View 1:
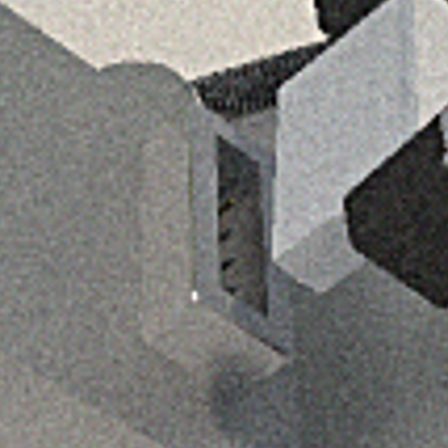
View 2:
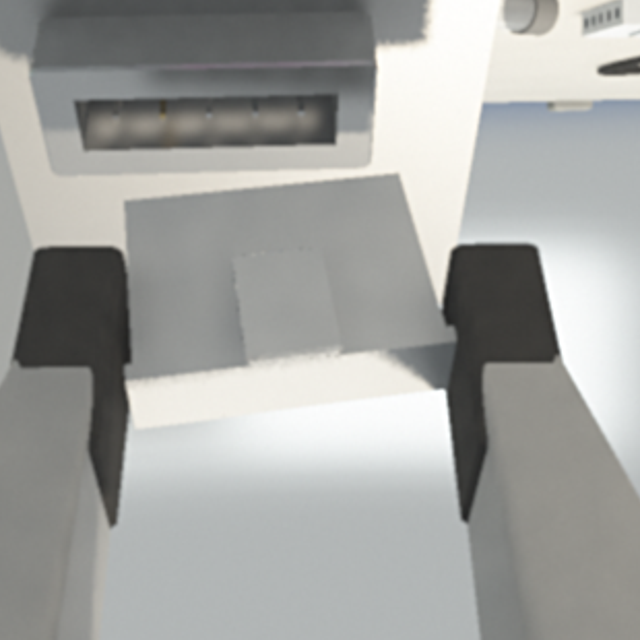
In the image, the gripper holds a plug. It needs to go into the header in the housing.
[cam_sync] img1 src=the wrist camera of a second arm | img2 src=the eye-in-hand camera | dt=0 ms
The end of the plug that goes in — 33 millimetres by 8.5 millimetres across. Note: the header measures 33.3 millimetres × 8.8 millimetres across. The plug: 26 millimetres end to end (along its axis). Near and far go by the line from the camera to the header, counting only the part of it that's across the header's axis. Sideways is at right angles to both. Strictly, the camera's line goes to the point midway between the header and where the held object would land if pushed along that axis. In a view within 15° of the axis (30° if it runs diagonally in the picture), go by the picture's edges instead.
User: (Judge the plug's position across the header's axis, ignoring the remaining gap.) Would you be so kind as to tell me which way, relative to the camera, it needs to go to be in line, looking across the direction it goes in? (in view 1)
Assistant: Away from the camera
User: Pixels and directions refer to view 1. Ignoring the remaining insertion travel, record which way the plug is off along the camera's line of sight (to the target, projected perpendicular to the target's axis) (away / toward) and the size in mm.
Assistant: Toward, 7.0 mm
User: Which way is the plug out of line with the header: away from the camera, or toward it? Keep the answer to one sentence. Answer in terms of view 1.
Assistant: It is out of line toward the camera.
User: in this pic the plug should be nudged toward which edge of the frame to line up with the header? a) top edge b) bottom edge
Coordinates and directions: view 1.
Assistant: a
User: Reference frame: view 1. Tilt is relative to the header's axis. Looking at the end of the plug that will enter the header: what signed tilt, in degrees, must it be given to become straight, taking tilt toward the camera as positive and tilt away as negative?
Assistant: 5.2°
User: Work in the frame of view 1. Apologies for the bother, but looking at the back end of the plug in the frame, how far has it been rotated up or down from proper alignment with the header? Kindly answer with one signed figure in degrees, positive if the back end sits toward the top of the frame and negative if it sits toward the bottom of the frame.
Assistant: -3.2°
